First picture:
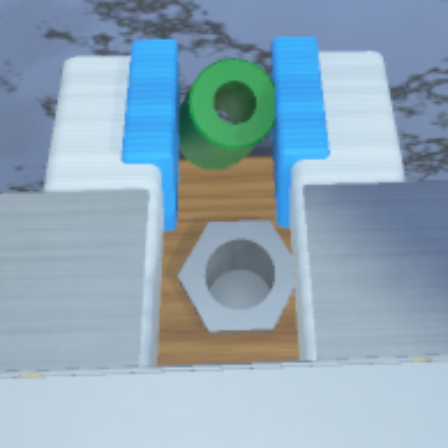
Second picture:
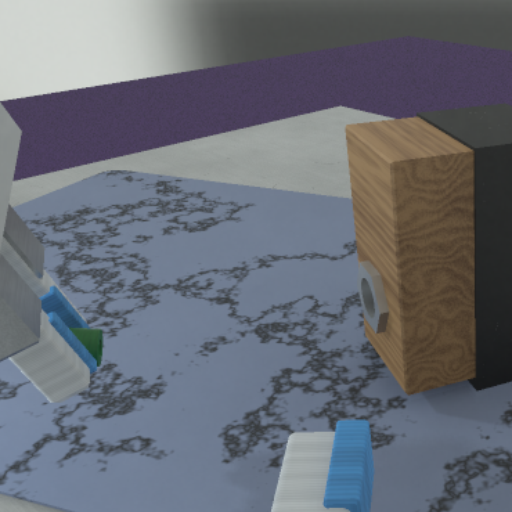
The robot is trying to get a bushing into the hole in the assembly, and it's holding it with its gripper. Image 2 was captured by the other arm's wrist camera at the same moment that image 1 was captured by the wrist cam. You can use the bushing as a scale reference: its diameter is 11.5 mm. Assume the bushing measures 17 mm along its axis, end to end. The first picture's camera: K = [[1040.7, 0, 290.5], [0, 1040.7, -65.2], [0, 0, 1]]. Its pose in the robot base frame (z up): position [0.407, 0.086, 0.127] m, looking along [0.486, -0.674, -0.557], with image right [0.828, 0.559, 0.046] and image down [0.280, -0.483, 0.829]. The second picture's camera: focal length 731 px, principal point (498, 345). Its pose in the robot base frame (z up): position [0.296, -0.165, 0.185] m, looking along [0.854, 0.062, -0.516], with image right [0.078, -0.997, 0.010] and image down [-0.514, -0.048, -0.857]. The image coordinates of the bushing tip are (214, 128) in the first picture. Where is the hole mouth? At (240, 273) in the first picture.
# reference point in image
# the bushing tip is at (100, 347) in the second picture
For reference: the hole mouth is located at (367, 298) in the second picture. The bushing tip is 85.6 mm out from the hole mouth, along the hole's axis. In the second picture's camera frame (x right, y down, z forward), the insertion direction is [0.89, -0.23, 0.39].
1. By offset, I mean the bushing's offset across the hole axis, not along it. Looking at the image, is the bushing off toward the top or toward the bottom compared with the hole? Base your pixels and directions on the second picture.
It's off toward the top of the image.

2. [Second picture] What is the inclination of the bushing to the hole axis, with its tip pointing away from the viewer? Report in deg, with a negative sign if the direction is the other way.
-2

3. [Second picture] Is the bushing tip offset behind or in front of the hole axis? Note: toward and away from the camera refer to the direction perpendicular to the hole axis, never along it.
in front

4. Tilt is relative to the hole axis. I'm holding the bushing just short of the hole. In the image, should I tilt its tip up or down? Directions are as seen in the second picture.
Up
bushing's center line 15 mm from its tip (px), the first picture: (231, 106)
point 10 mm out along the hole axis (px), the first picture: (240, 259)
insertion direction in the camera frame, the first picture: [-0.05, 0.56, 0.83]
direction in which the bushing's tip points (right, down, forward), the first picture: [-0.21, 0.36, 0.91]
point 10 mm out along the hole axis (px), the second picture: (340, 303)
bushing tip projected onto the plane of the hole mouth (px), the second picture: (370, 292)
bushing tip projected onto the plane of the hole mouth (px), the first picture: (220, 295)

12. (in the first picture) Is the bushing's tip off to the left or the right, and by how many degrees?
The left, 9°

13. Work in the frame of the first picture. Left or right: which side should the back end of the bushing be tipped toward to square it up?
Left

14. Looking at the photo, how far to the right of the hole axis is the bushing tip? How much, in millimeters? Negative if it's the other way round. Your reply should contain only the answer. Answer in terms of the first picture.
-4.2
